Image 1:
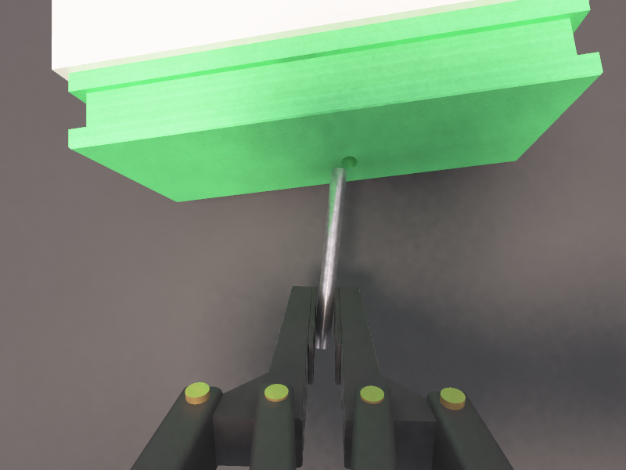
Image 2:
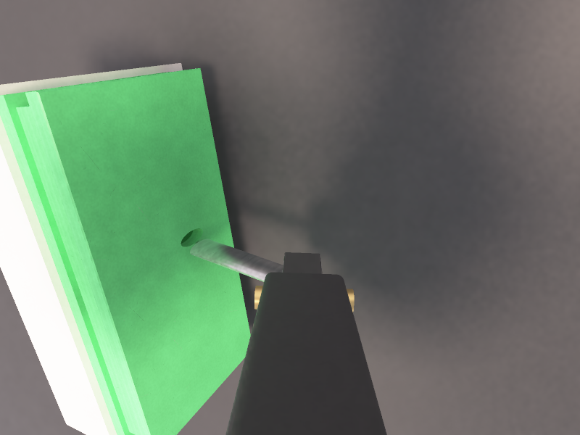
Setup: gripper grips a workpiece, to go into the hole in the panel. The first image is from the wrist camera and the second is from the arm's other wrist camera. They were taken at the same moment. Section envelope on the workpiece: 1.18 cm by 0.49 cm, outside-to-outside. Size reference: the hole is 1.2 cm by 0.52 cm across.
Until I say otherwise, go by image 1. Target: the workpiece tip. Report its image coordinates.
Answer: (339, 172)

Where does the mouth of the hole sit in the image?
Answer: (349, 162)

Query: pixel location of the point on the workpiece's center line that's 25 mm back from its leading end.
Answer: (331, 251)

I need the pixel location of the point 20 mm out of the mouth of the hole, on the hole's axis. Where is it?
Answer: (355, 224)

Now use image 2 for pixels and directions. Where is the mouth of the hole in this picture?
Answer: (192, 237)

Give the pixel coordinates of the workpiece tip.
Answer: (200, 246)

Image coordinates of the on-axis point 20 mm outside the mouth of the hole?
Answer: (236, 243)

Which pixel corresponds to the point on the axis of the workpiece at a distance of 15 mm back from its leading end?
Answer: (234, 258)

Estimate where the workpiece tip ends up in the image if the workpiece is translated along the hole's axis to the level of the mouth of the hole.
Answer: (194, 245)

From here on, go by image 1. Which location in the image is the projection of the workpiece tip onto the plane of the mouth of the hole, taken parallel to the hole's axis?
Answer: (338, 164)

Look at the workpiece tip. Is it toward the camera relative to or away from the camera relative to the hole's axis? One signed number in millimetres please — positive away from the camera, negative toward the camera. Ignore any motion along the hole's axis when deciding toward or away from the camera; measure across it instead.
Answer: +0.5

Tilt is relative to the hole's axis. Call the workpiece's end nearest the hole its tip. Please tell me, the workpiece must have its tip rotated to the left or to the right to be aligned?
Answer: To the left.

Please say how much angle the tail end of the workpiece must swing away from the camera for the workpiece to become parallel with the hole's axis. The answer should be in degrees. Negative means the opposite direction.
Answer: 0

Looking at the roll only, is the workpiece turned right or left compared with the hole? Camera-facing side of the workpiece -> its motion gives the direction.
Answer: Right

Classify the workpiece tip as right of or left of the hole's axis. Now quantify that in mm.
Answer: Left, 3.5 mm

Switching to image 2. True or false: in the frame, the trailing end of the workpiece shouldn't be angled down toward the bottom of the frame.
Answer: True

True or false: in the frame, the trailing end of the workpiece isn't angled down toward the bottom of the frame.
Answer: False

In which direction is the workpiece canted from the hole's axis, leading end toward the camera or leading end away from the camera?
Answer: Toward

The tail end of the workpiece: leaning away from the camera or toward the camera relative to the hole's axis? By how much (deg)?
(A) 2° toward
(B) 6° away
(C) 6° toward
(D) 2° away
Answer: B

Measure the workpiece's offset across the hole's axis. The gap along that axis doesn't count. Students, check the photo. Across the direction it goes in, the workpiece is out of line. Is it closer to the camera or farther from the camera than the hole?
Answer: Farther
